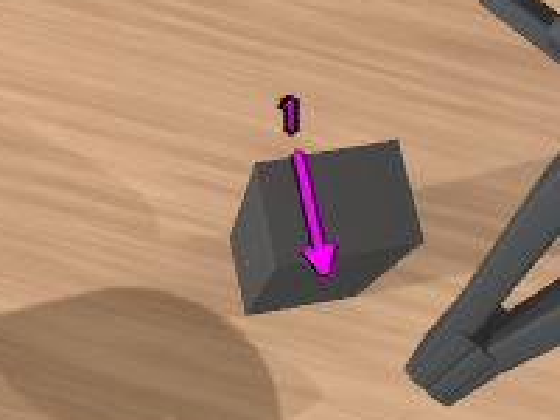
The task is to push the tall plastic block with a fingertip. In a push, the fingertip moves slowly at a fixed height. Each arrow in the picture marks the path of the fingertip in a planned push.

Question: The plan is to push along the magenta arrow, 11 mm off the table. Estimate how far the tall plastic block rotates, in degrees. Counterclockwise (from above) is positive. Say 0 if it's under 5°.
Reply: -54
